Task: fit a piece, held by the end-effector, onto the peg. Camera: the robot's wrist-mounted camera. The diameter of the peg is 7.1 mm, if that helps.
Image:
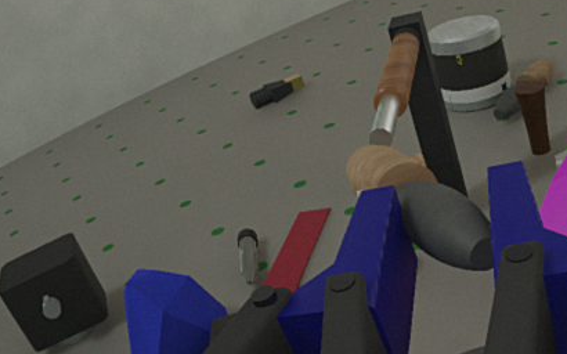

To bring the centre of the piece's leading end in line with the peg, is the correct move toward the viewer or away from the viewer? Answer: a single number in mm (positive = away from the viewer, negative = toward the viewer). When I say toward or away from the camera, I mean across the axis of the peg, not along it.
-3
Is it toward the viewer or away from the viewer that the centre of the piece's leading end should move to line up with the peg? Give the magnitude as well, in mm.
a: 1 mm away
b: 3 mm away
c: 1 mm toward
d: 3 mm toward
d
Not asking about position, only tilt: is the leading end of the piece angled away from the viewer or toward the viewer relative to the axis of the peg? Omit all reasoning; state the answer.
Away
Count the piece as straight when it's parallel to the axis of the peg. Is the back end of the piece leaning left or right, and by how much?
Right, 21°
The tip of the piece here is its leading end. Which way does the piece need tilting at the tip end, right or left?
Right
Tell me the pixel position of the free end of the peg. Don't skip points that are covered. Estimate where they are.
(380, 139)
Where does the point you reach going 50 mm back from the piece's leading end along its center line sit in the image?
(439, 220)
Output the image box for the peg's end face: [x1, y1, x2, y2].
[369, 128, 392, 149]
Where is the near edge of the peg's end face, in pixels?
(383, 128)
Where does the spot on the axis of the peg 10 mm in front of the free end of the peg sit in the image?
(377, 154)
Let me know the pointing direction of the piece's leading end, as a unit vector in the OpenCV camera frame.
[-0.42, -0.20, 0.88]
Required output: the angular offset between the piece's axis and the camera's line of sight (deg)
22°
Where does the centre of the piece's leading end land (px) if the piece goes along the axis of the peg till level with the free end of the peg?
(375, 145)
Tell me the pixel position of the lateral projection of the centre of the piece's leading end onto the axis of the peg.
(375, 161)
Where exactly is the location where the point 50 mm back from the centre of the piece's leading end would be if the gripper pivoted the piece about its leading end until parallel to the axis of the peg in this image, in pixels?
(341, 275)
